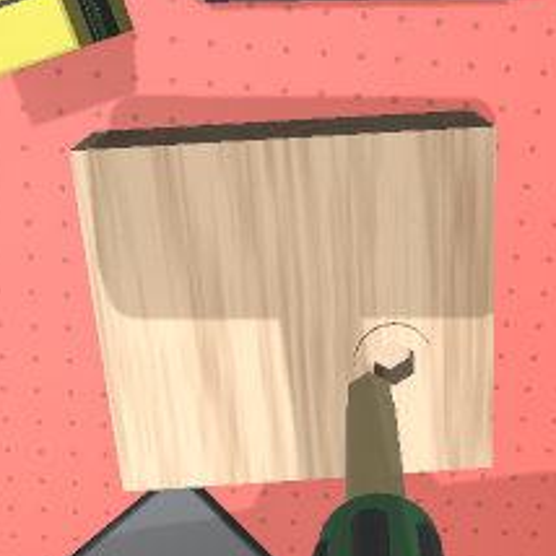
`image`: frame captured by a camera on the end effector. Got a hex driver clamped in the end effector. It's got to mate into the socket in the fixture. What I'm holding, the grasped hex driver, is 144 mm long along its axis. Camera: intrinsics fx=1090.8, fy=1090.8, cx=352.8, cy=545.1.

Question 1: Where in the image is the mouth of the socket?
(393, 363)

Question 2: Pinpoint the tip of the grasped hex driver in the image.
(369, 393)

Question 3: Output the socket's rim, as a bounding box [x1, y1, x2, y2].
[373, 342, 414, 384]

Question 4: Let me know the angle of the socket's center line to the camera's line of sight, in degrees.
18.7°

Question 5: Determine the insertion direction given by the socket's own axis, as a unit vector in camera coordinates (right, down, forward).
[-0.06, -0.46, 0.89]

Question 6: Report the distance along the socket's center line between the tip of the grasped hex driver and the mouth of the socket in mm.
18 mm

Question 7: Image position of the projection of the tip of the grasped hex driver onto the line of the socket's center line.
(401, 391)

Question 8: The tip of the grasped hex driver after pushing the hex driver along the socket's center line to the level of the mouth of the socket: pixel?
(364, 365)

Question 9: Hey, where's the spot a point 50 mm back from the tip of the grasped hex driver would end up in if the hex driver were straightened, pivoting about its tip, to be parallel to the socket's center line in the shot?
(391, 496)

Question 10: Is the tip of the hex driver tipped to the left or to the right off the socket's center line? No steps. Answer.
right

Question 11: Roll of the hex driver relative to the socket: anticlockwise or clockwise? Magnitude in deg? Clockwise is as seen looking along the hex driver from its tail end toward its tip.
anticlockwise, 0.3°
